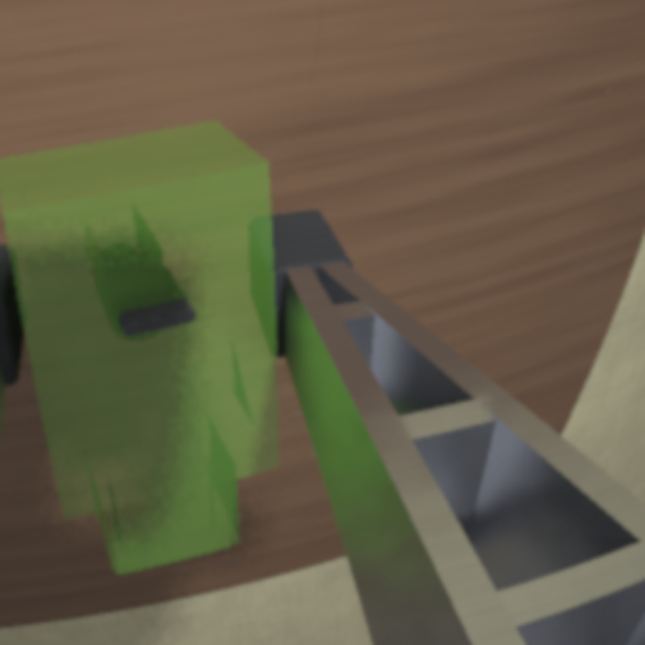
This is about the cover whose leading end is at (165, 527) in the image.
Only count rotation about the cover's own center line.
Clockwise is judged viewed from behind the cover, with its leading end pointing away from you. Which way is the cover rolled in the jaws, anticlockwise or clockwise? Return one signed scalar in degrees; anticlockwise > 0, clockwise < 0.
+10

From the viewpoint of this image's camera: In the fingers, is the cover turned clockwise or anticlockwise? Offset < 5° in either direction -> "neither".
Anticlockwise

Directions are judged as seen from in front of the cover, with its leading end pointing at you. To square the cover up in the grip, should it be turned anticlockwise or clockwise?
Anticlockwise

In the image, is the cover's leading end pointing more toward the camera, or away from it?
Away
